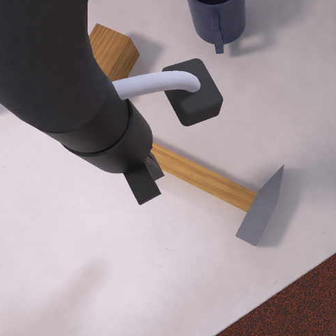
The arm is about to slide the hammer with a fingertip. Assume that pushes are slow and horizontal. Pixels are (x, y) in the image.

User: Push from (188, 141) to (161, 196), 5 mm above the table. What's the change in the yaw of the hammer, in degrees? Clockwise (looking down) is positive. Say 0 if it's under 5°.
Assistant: -31
